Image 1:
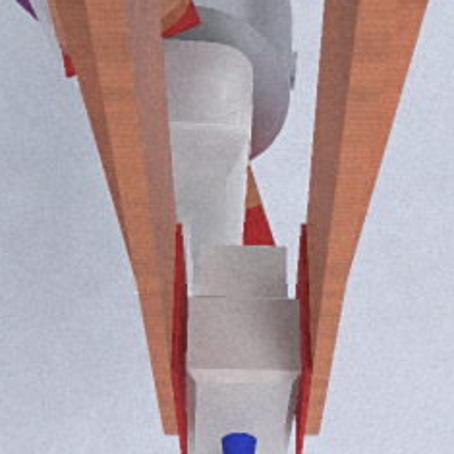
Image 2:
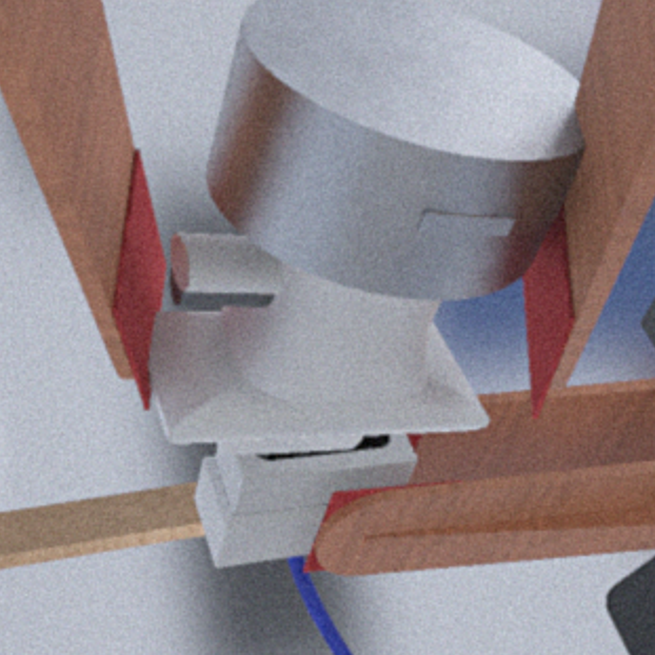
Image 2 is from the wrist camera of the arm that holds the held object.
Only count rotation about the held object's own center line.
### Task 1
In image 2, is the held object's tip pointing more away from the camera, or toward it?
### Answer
away
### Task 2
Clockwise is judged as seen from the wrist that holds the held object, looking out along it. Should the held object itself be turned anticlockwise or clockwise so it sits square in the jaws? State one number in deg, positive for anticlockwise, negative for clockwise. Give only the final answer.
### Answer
-20.9
